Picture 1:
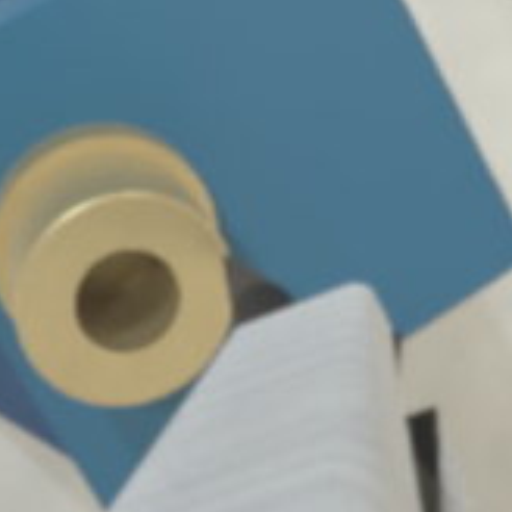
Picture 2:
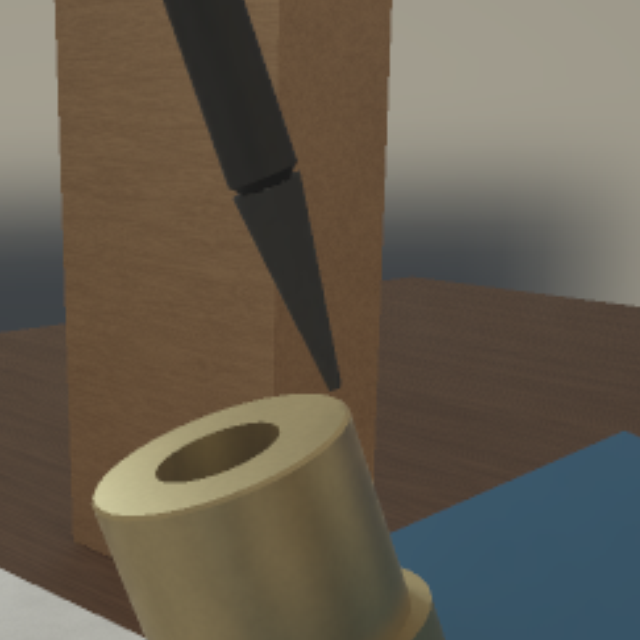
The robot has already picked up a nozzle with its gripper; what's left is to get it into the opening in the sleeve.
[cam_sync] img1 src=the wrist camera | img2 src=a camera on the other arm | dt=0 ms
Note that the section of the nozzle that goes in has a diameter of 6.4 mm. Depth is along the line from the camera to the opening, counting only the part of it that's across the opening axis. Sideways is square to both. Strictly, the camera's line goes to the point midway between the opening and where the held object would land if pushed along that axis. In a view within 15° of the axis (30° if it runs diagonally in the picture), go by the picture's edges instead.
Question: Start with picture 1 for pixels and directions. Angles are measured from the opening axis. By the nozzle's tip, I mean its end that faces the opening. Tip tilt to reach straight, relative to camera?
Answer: 3.0° toward the camera.
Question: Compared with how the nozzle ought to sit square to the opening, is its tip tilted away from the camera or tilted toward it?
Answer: Away from the camera
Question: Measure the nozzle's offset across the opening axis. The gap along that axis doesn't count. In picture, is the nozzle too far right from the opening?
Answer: Yes
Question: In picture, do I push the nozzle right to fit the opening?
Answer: No
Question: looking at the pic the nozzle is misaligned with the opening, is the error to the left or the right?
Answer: to the right
